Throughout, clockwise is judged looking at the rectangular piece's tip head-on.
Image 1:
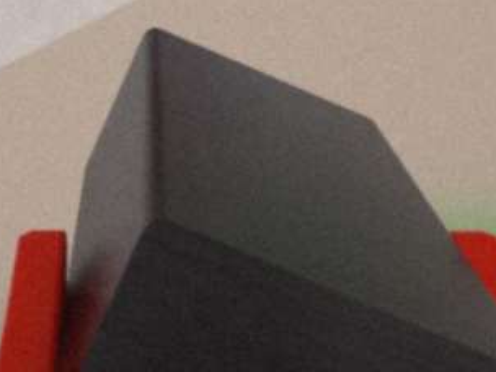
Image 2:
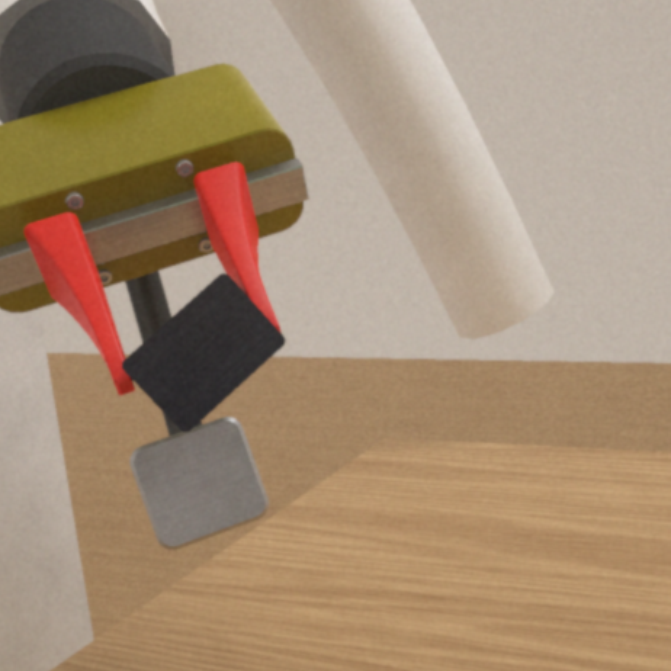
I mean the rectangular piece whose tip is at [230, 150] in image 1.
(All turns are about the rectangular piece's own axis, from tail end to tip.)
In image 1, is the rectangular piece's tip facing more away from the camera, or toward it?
away

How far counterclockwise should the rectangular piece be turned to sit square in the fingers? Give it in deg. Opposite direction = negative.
-23
